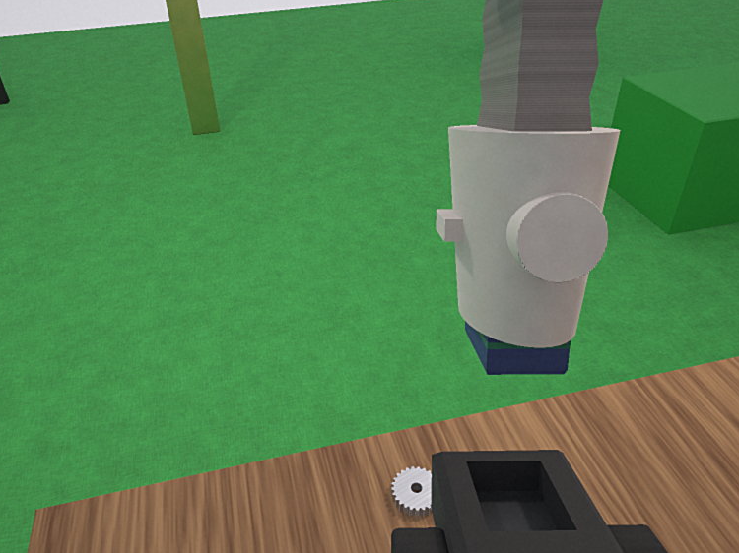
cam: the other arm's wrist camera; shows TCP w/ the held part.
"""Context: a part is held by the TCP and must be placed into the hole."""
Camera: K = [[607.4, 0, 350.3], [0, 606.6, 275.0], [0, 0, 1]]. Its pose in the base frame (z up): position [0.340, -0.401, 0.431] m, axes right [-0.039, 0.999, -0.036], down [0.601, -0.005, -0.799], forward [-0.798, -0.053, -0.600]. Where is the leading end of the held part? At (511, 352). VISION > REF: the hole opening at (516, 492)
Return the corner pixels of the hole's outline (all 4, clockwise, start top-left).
(466, 461), (540, 460), (577, 530), (488, 531)

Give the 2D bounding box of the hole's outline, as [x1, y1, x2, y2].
[466, 460, 577, 531]

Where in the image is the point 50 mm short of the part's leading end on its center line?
(530, 80)

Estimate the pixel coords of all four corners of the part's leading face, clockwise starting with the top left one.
(466, 334), (531, 333), (564, 374), (487, 374)

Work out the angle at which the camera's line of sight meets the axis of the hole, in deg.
56°

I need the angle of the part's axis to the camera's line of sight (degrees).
68°

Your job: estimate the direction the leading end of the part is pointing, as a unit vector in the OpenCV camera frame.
[0.01, 0.96, 0.27]

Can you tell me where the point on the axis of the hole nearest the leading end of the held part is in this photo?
(525, 352)

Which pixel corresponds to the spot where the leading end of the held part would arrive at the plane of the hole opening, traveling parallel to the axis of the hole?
(503, 493)

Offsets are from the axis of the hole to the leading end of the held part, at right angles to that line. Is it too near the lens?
Yes

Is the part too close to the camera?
Yes.

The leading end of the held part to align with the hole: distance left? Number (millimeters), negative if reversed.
-3

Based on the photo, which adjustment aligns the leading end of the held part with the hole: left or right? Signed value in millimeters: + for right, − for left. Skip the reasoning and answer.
3

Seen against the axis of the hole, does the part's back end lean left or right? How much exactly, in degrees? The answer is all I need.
Right, 1°

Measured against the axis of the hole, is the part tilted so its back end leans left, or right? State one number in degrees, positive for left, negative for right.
-1

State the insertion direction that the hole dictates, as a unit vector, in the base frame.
[0.36, 0.00, -0.93]

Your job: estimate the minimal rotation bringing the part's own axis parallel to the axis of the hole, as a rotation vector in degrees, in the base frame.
[1, 0, 0]

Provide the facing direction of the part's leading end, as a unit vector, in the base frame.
[0.37, -0.01, -0.93]

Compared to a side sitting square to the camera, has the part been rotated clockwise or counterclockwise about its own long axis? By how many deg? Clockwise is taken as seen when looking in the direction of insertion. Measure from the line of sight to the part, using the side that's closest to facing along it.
Counterclockwise, 16°

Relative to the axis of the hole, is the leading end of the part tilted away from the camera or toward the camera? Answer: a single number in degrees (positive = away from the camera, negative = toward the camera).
0

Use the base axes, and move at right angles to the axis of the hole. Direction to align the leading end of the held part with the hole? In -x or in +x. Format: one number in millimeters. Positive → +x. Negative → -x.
0
